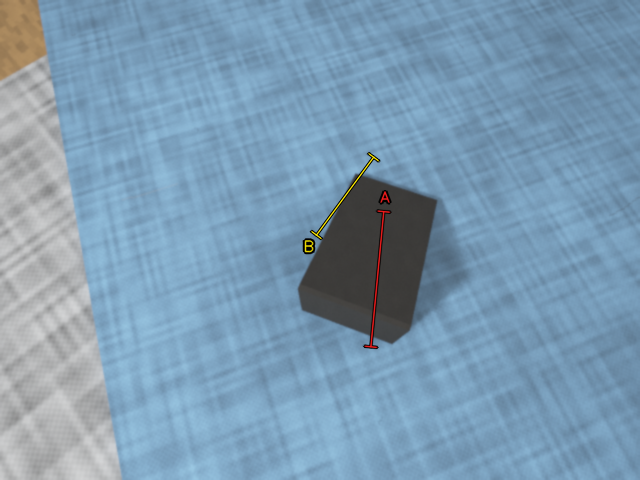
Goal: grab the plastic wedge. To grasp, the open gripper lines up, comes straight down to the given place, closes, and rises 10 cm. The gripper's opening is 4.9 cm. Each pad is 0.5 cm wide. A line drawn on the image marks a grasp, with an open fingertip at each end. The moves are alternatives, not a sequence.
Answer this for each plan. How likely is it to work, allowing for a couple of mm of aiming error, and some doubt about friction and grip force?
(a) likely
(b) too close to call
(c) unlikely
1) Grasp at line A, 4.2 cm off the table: c
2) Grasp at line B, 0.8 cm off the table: c
